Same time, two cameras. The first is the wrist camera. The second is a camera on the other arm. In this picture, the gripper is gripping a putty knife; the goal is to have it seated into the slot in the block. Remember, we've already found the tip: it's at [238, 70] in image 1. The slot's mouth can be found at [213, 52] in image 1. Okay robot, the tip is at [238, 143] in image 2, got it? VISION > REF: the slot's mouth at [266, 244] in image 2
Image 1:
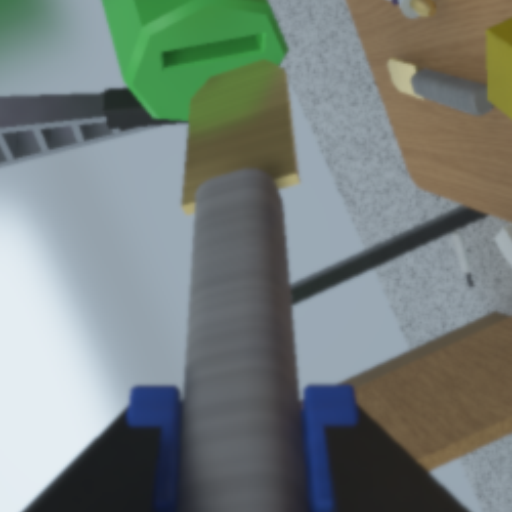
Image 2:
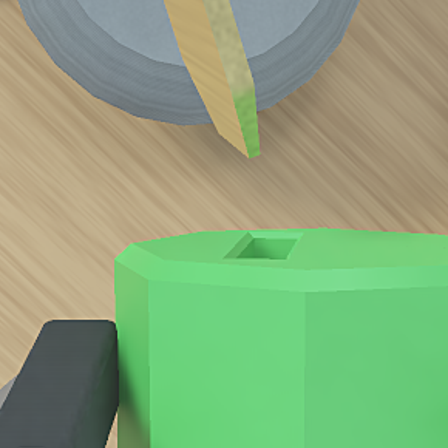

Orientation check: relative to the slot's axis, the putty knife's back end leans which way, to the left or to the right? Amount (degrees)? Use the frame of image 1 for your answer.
Left, 11 degrees
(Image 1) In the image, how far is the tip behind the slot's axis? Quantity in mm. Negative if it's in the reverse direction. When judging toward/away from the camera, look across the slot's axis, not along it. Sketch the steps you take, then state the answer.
Image 1: tip at [238, 70], slot at [213, 52]
Image 2: tip at [238, 143], slot at [266, 244]
Let g be the gap along the axis, d the offset away from image 1's camera, and s the offset to the right in image 1
s ≈ 3.8 mm
In image 1 it looks 5.5 mm out along the axis: 0.71 g + 0.71 d - 0.01 s = 5.5
In image 2 it looks -3.0 mm across the axis (right is positive): 0.98 d - 0.2 s = -3.0
Solving: g = 10.1 mm, d = -2.3 mm
So: -2.3
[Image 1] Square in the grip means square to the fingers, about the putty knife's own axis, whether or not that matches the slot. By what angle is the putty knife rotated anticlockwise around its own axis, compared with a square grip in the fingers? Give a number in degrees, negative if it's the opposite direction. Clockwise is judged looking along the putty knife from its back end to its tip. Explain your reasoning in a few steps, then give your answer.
Across its tip, its midline runs from [211, 78] to [265, 61]
Square in the fingers, that would run from [209, 70] to [266, 69]
So it's rolled about 19° anticlockwise
So: +19
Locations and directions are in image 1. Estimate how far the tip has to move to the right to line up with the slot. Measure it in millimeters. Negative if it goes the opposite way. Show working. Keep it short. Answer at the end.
Tip at [238, 70], slot at [213, 52]
Gap along the axis ≈ 10.2 mm
Pushed straight in, it lands at [226, 39]
Its miss has a component of 16.0 px to the right
Scale that way ≈ 4.26 px/mm
Offset = 16.0 / 4.26 = 3.8 mm
So: -3.8
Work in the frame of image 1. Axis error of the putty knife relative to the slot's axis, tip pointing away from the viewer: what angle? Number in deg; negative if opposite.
+19
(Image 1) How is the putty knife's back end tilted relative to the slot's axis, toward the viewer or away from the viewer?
Toward
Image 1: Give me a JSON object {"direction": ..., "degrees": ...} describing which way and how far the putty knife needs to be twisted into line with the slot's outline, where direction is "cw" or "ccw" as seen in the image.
{"direction": "cw", "degrees": 19}
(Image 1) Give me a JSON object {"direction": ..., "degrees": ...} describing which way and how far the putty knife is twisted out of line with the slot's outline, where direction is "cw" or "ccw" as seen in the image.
{"direction": "ccw", "degrees": 19}
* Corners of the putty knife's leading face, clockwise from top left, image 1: [210, 76], [264, 58], [265, 63], [212, 81]
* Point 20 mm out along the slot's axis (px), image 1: [236, 113]
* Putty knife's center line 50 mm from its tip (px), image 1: [239, 215]
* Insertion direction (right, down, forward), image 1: [-0.27, -0.83, 0.49]
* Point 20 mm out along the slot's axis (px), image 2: [267, 47]
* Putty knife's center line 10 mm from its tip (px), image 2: [210, 52]
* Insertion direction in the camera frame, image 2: [-0.01, 0.98, 0.19]
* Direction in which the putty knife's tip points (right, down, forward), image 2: [0.27, 0.86, 0.43]
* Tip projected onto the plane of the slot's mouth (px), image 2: [238, 240]
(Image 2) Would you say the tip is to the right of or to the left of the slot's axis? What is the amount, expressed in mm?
Left, 3.0 mm
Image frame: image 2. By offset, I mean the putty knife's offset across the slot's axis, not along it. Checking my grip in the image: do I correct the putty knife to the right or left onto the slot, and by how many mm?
Right, 3.0 mm
